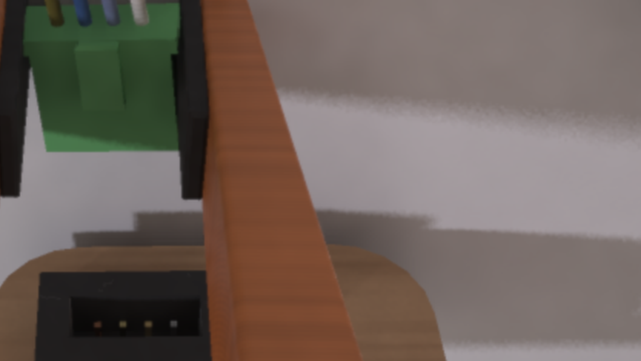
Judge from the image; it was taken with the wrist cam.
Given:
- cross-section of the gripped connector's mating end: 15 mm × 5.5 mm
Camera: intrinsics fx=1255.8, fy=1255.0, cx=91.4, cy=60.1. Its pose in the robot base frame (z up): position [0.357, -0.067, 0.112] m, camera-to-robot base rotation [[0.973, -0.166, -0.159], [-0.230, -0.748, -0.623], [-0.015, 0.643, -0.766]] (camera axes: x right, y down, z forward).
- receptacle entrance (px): [135, 316]
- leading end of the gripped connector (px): [114, 136]
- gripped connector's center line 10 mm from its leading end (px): [105, 70]
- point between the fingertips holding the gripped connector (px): [103, 26]
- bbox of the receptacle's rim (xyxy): [68, 295, 202, 337]
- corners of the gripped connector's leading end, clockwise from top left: [52, 120], [181, 119], [178, 153], [46, 153]
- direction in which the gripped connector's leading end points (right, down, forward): [0.11, 0.76, 0.64]
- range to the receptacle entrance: 15.1 cm
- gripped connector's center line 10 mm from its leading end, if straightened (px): [112, 69]
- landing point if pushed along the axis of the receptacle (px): [118, 250]
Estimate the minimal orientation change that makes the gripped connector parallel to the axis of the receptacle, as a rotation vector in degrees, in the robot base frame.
[0, 0, -4]
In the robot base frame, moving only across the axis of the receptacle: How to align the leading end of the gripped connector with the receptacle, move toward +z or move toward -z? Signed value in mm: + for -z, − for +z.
-10
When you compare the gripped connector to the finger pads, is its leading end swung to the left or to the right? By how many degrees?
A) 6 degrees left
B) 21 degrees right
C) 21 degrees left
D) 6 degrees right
D
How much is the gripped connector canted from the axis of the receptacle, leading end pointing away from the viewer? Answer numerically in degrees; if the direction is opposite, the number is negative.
0
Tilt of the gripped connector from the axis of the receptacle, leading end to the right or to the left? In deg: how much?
right, 4 degrees
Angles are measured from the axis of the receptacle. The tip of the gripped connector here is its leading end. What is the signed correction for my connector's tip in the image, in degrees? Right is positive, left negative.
-4°
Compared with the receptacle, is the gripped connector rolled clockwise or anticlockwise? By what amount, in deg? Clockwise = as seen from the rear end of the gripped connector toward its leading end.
clockwise, 5 degrees
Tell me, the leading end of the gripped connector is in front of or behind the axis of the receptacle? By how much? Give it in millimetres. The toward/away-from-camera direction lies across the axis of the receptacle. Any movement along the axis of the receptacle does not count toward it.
behind, 10 mm
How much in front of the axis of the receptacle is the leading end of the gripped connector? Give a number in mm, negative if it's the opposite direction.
-10
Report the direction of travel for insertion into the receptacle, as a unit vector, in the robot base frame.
[-0.19, -0.98, 0.00]
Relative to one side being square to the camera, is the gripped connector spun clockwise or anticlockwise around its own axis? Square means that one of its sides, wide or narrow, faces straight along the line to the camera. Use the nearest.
clockwise
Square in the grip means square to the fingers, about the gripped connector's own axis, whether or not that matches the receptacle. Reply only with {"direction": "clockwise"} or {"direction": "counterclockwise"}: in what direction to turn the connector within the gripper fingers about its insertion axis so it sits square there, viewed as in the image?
{"direction": "counterclockwise"}
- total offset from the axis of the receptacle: 10 mm
